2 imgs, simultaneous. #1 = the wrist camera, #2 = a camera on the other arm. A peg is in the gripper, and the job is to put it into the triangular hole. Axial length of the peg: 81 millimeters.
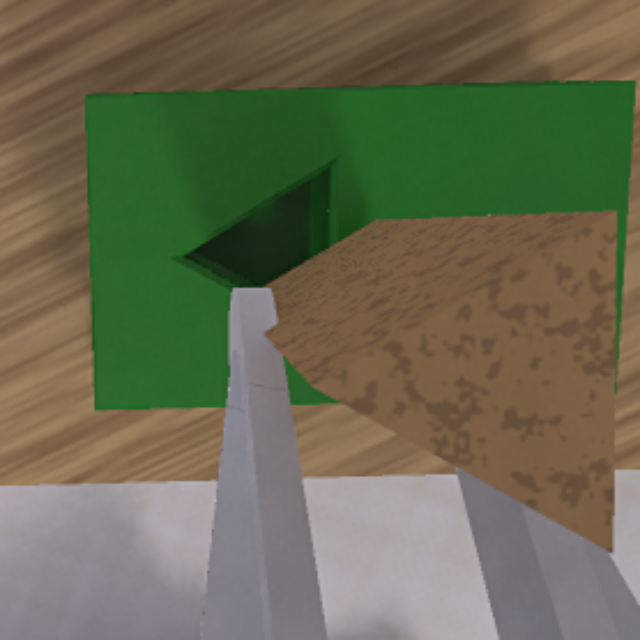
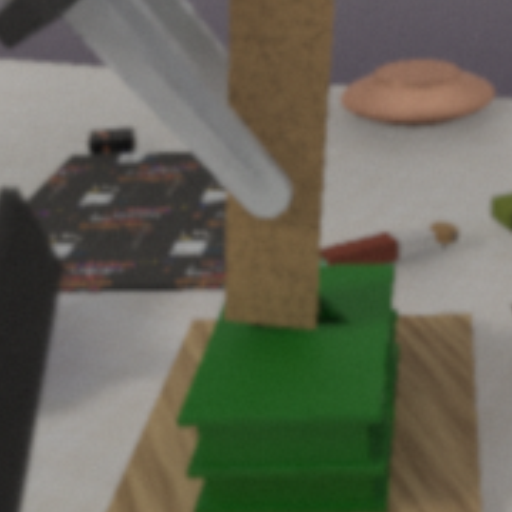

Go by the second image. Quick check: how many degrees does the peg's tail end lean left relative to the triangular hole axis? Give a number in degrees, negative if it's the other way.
-8

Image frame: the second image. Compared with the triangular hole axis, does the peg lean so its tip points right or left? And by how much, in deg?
left, 8°

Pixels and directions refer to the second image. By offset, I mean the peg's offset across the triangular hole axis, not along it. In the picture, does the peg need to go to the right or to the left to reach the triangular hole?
It needs to go to the right.

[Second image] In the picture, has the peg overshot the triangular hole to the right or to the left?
It has overshot to the left.

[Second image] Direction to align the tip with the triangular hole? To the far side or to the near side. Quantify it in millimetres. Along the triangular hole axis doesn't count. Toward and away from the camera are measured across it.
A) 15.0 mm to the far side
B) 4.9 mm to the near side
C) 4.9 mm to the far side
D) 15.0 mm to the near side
C

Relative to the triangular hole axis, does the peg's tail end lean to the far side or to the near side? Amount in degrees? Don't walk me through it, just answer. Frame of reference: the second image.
far side, 1°
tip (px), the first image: (328, 302)
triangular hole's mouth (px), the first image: (282, 254)
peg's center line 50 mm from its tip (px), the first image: (408, 338)
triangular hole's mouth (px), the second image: (303, 310)
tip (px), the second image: (274, 313)
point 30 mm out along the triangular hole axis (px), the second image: (292, 204)
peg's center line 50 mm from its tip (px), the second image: (281, 122)
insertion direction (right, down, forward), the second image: [0.04, 0.87, 0.49]
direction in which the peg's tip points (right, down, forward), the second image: [-0.09, 0.89, 0.44]
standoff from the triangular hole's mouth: 2.6 mm
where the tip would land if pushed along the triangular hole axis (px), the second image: (275, 322)
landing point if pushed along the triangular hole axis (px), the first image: (325, 298)

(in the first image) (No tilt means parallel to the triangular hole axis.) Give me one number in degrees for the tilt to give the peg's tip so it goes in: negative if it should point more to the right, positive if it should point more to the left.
+3°

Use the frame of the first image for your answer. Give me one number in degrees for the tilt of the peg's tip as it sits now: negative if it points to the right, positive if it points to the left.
-3°
